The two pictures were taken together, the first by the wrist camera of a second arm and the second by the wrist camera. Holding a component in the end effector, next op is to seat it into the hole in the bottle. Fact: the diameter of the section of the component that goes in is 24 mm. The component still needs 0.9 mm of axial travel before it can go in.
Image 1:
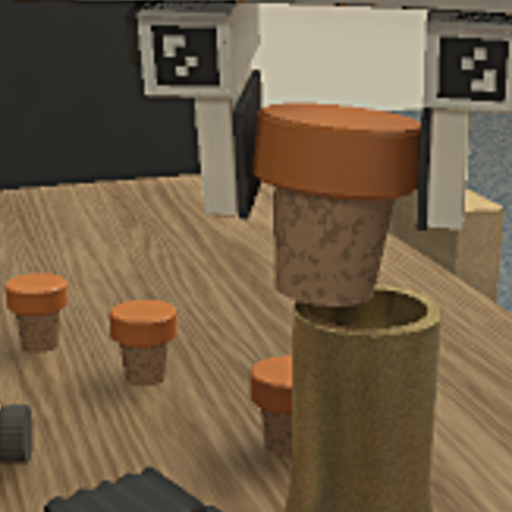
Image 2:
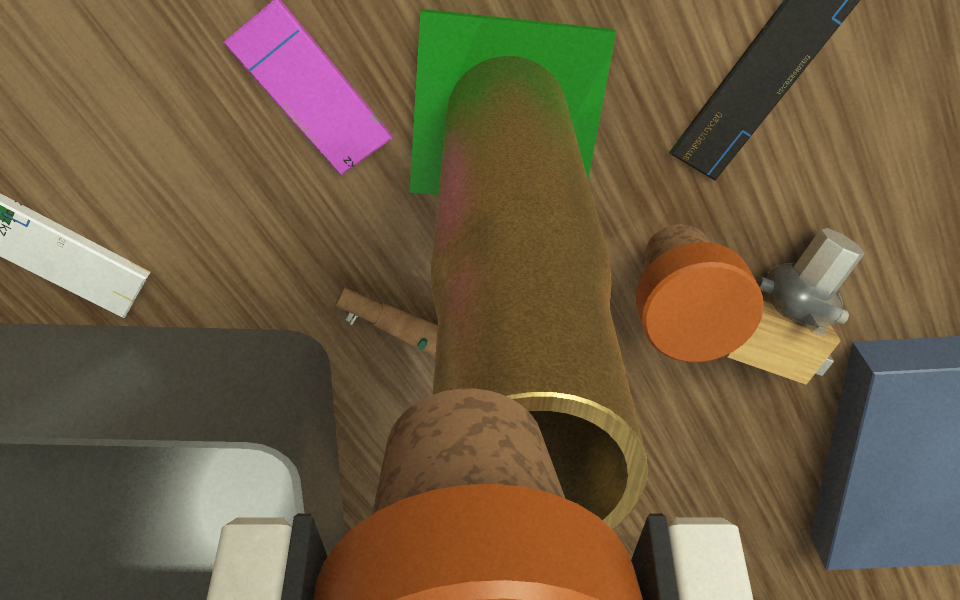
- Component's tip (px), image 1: (324,290)
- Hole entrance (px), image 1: (367,307)
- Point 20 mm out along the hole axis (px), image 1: (371,210)
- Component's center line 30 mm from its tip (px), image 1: (339,146)
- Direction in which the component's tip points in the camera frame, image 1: [-0.11, 0.93, 0.36]
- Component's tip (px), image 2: (464,451)
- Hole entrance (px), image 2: (536,480)
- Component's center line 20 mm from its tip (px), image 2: (474,574)
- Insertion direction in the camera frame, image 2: [0.00, -0.54, 0.84]
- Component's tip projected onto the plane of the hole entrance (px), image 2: (465,446)
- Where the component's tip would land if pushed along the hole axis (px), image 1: (324,294)
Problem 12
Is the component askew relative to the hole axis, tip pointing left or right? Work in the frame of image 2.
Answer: Left
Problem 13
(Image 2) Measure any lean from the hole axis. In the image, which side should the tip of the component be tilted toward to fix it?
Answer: Right
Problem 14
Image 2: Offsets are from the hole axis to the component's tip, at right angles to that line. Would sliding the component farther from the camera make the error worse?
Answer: No
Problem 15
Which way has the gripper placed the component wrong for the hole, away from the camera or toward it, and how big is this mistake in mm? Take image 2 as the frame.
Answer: Toward the camera, 6.4 mm.
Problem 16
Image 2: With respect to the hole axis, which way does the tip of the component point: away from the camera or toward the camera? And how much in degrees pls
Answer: Away, 2°
